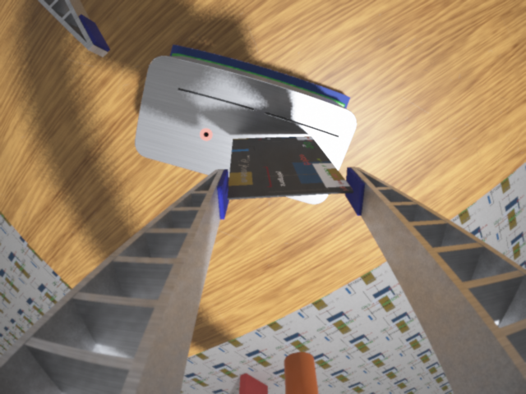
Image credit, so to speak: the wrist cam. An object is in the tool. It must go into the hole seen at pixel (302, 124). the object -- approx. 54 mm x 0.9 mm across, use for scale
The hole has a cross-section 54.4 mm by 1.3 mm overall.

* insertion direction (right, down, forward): [-0.01, -0.43, 0.90]
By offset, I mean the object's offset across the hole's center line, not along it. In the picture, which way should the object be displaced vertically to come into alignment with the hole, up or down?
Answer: Up
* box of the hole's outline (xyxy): [266, 112, 337, 137]
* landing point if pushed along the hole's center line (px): [272, 135]
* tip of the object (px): [272, 137]
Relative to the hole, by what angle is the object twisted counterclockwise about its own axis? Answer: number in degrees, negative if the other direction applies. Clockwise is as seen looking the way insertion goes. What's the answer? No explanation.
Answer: 18
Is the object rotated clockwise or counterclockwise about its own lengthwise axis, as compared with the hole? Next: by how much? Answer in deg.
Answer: counterclockwise, 18°
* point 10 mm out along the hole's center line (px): [304, 127]
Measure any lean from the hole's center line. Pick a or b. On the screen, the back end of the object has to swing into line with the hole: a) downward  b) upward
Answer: b
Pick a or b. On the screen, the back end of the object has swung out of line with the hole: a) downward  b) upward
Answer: a
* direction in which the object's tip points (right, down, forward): [-0.10, -0.45, 0.89]
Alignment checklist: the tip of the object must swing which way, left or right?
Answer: right
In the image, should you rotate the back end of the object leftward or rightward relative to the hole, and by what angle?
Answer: Leftward, 5°
